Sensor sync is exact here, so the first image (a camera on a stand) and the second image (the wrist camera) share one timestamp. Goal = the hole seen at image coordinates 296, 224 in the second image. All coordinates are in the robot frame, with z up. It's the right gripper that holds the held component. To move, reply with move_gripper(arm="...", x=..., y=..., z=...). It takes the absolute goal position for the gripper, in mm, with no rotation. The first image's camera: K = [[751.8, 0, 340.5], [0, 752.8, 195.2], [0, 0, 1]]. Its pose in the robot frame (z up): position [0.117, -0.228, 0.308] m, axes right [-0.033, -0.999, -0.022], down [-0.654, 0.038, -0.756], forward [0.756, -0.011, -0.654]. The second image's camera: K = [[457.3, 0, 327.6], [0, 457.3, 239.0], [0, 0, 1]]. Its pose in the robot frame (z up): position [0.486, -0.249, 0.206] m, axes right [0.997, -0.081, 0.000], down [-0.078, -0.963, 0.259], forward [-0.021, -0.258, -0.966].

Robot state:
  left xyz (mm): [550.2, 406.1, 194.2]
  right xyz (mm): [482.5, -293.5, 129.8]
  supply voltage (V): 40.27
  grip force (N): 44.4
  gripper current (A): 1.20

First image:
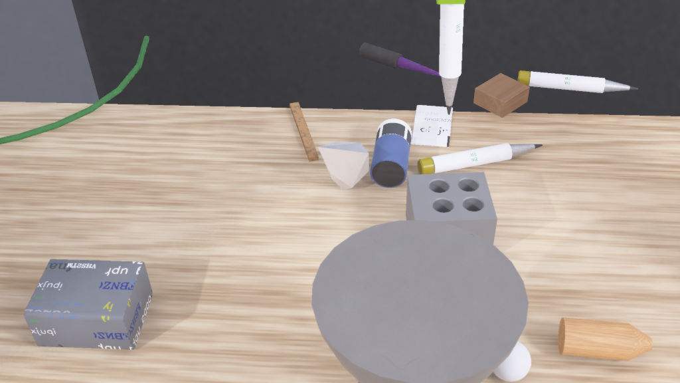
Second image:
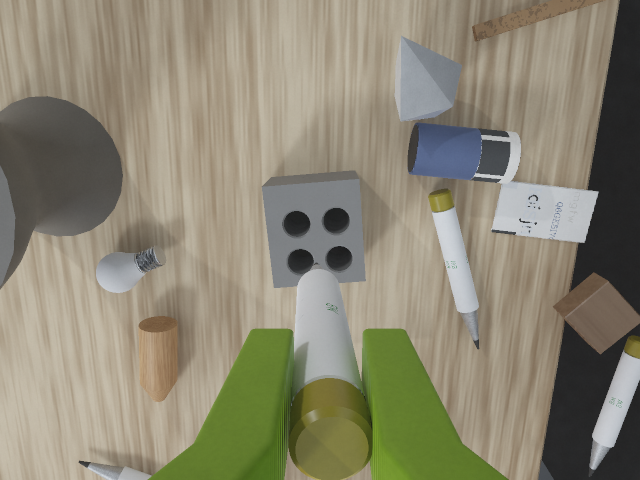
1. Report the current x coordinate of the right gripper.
482.5 mm
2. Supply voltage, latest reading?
40.27 V
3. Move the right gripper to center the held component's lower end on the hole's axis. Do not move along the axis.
move_gripper(arm="right", x=471.8, y=-292.7, z=129.8)
